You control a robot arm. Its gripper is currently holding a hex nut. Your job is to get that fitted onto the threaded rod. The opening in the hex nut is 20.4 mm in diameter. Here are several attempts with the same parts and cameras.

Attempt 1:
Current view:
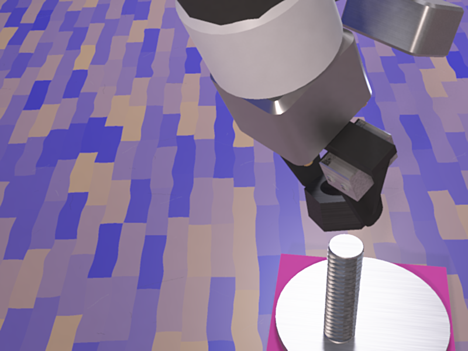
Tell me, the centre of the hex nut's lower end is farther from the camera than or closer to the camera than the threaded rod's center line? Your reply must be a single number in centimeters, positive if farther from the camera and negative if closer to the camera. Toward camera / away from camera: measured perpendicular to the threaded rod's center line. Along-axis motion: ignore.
-0.58

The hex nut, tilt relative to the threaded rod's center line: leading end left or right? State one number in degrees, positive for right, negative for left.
10

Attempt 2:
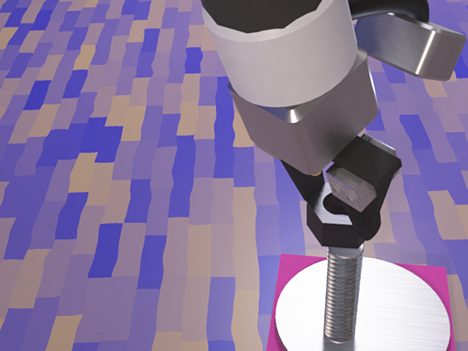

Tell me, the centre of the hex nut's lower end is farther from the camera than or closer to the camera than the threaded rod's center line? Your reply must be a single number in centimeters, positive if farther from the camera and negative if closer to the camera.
0.07

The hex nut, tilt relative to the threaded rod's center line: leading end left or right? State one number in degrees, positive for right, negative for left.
1

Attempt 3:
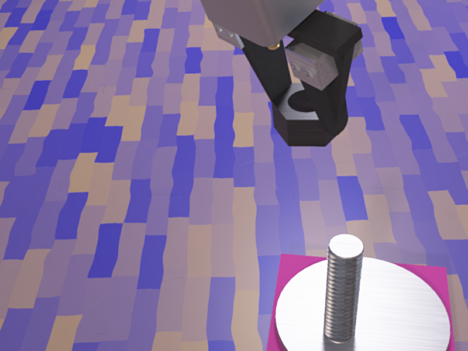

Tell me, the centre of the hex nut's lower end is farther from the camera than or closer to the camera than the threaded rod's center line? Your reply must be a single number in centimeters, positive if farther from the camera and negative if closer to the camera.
2.03

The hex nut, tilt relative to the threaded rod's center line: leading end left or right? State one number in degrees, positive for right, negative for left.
4

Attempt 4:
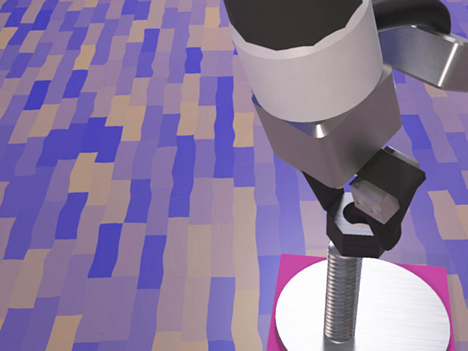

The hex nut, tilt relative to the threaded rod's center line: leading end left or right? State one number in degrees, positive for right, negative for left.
1

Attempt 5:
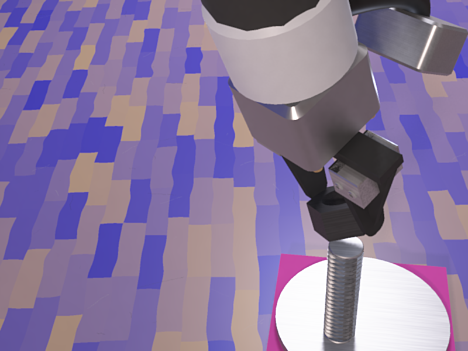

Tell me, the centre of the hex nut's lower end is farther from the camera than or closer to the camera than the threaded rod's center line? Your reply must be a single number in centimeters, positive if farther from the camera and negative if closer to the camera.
0.00

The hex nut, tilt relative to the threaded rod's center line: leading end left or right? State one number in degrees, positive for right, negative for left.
18

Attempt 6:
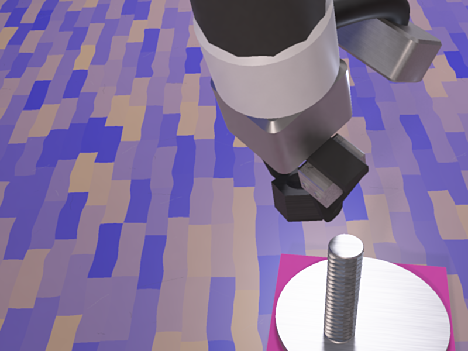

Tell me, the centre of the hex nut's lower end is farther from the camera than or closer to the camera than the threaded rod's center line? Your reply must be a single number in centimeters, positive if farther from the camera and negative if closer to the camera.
2.01

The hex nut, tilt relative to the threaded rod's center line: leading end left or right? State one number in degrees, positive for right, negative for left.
8

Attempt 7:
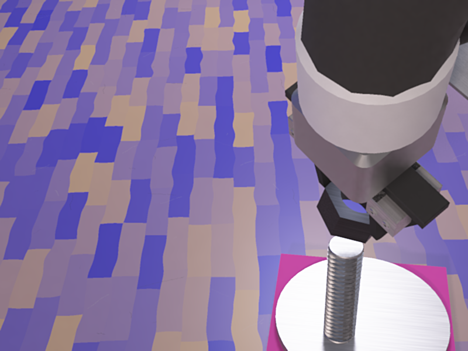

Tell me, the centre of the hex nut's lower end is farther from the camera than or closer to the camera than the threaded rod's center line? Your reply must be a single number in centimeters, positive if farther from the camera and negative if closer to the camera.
0.31

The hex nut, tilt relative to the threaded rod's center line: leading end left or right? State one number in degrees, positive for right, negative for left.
-14

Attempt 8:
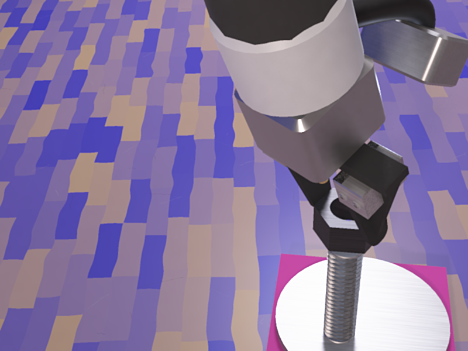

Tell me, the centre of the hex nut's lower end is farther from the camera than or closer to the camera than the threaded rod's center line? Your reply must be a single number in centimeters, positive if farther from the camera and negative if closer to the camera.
0.00

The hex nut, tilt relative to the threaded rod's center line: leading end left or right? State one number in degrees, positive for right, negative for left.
0
